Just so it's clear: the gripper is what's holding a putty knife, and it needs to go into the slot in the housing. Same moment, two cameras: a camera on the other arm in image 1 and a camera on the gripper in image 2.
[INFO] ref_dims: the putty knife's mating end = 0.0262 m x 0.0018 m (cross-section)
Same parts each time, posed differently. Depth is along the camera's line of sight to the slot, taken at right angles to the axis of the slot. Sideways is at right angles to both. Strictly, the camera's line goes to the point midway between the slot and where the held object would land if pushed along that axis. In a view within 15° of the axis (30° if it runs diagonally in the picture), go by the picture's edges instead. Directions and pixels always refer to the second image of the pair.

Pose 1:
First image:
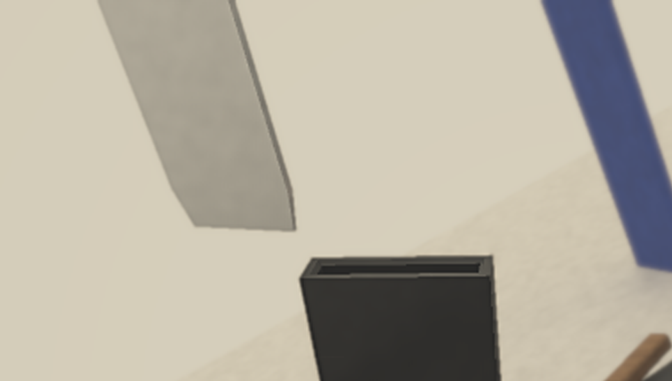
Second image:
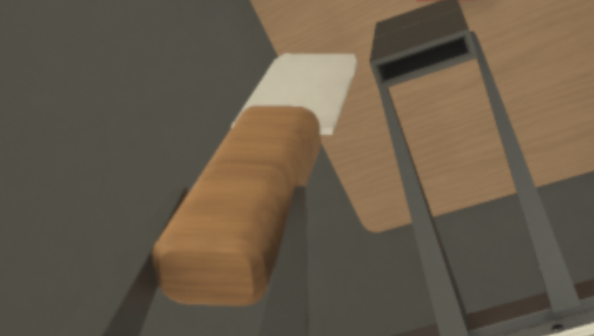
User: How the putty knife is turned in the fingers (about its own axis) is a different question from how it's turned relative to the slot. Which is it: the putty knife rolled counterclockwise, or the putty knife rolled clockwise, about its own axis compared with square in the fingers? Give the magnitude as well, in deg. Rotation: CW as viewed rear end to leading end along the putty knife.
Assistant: Counterclockwise, 0.3°
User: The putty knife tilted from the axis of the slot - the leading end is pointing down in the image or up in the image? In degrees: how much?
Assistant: Up, 4.8°
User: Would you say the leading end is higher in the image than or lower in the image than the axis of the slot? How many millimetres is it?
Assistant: Higher, 2 mm
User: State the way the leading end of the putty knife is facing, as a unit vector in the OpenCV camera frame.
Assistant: [0.08, -0.48, 0.87]

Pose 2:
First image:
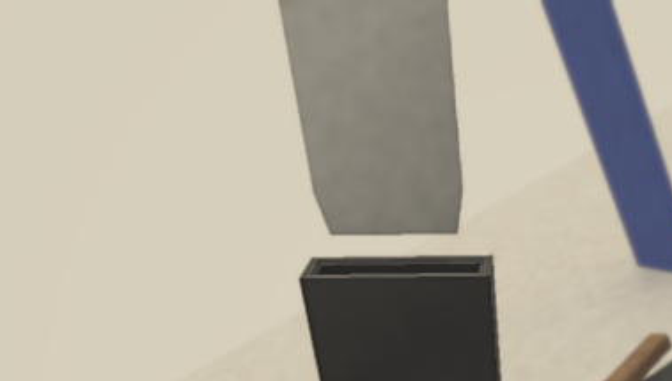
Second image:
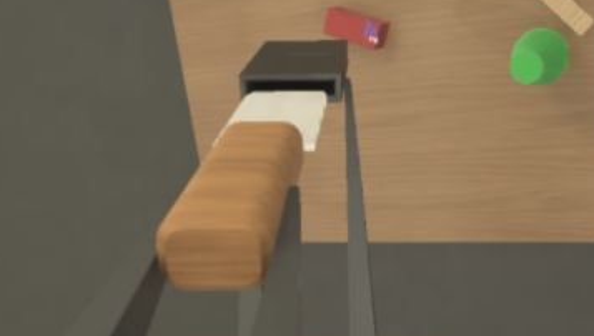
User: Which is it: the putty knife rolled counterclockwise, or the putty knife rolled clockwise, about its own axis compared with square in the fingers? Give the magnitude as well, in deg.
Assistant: 0.0°
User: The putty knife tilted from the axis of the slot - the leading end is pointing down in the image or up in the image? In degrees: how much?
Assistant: 0.0°
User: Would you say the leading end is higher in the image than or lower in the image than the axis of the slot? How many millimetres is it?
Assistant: 0 mm
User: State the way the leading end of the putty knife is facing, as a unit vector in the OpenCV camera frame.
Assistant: [-0.01, -0.37, 0.93]

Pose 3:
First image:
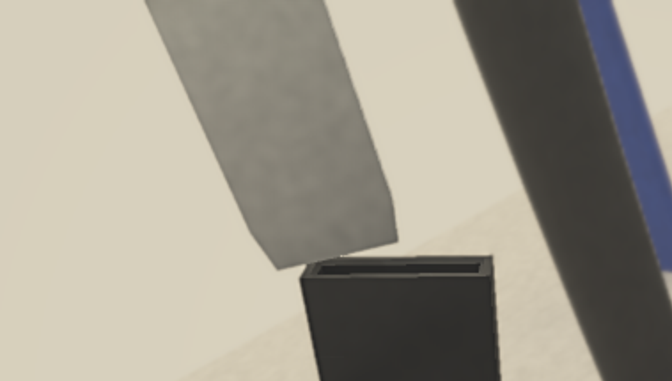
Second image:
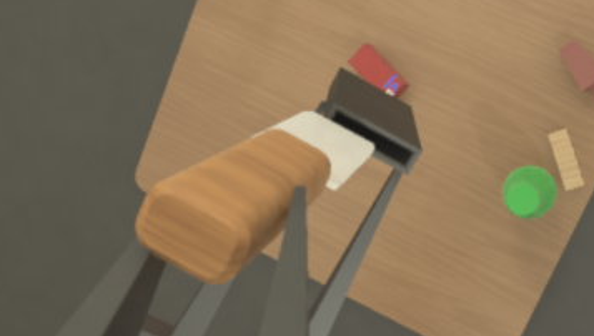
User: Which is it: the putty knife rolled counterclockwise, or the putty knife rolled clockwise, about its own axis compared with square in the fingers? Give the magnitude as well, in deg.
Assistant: Clockwise, 27.6°
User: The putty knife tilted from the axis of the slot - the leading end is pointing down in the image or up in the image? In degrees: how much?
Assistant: Down, 5.6°
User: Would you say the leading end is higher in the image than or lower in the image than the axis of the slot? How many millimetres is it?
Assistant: Higher, 4 mm
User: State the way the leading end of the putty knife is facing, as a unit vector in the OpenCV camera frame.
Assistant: [0.15, -0.25, 0.96]

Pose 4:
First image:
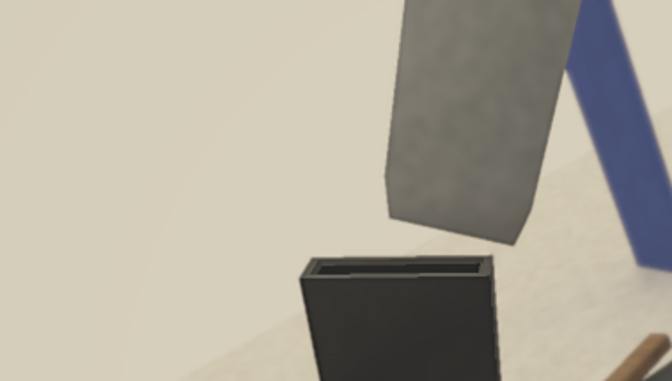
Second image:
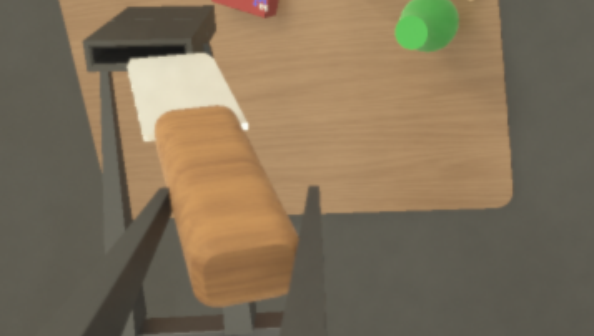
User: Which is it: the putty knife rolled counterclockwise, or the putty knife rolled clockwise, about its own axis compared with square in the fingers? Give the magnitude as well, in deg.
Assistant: Clockwise, 1.4°
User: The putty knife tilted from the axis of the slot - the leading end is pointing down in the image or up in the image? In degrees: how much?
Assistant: Up, 5.8°
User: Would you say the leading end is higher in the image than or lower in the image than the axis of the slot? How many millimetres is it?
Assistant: 0 mm
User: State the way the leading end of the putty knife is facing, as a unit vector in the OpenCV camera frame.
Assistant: [-0.34, -0.47, 0.82]

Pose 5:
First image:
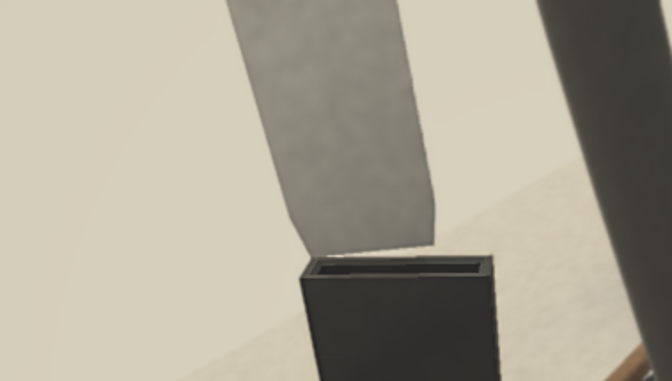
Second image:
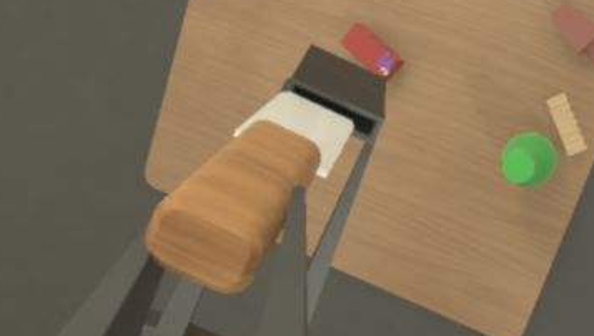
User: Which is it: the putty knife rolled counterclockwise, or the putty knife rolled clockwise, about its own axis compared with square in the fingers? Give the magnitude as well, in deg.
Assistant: Clockwise, 25.0°
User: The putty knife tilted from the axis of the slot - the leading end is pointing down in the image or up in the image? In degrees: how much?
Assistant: Down, 2.3°
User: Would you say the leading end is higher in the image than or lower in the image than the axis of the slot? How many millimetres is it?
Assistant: Higher, 2 mm
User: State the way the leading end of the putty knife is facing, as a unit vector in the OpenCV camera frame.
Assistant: [0.08, -0.32, 0.94]

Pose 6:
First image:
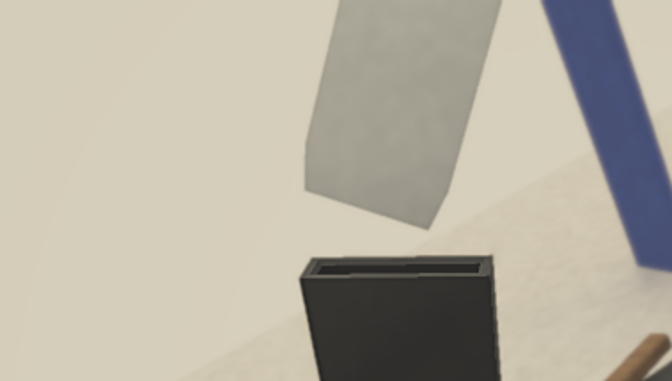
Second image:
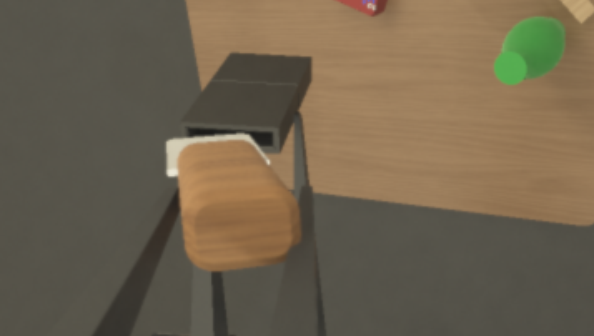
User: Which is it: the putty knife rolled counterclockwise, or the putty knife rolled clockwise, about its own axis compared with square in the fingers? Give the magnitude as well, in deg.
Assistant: Counterclockwise, 2.1°
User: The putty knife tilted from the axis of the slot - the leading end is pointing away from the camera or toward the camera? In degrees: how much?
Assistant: Away, 25.8°
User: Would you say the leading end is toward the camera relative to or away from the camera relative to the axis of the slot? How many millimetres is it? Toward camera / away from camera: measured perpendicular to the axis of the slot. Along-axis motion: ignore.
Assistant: Toward, 1 mm
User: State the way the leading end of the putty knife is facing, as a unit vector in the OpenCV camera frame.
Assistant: [-0.26, -0.22, 0.94]
